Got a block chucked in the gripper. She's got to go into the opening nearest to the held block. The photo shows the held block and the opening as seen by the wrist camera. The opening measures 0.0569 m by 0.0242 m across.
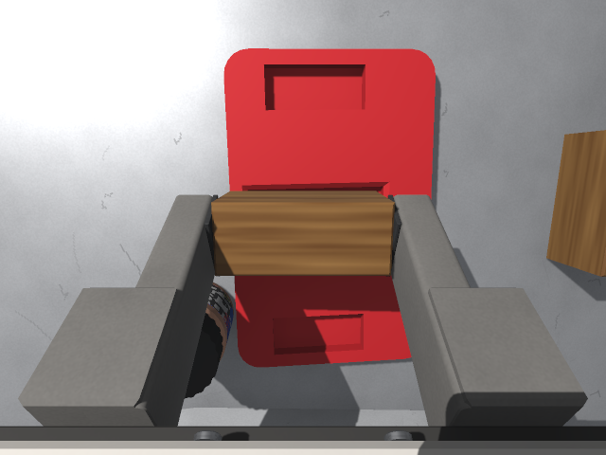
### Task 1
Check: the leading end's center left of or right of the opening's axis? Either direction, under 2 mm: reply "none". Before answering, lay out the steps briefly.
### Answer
Leading end at x=303, y=221, opening at x=317, y=217
Gap along the axis ≈ 8.6 mm
Pushed straight in, it lands at x=301, y=218
Its miss has a component of 16.0 px left
Scale that way ≈ 2.39 px/mm
Offset = 16.0 / 2.39 = 6.7 mm
Answer: left

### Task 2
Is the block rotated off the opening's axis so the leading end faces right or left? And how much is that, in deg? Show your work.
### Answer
Leading end at x=303, y=221
30 mm back along its center line: x=303, y=239
If it were straight, that would be at x=310, y=235
The difference has a component of 7.5 px left
At about 3.18 px/mm, that's 7.5 / 3.18 = 2.4 mm
Its back end leans asin(2.4 / 30) = 5° that way, so its leading end points right
Answer: 5° right

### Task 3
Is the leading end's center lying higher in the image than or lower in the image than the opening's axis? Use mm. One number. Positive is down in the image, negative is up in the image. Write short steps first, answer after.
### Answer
Leading end at x=303, y=221, opening at x=317, y=217
Gap along the axis ≈ 8.6 mm
Pushed straight in, it lands at x=301, y=218
Its miss has a component of 0.2 px down in the image
Scale that way ≈ 2.39 px/mm
Offset = 0.2 / 2.39 = 0.1 mm
Answer: 0.1

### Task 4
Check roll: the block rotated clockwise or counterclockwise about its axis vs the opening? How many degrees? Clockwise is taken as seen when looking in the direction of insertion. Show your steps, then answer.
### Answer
Across its leading end, its midline runs from x=233, y=221 to x=372, y=221
Matched to the opening, that would run from x=233, y=222 to x=372, y=219
So it's rolled about 1° clockwise
Answer: 1° clockwise

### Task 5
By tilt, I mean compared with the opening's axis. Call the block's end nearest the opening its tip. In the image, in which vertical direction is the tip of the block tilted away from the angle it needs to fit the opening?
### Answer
Up
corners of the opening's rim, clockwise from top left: x=247, y=190, x=384, y=186, x=383, y=243, x=249, y=248
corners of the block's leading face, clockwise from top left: x=231, y=192, x=374, y=192, x=371, y=248, x=234, y=248
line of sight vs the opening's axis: 10°
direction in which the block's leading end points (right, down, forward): [0.00, -0.21, 0.98]
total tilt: 5°
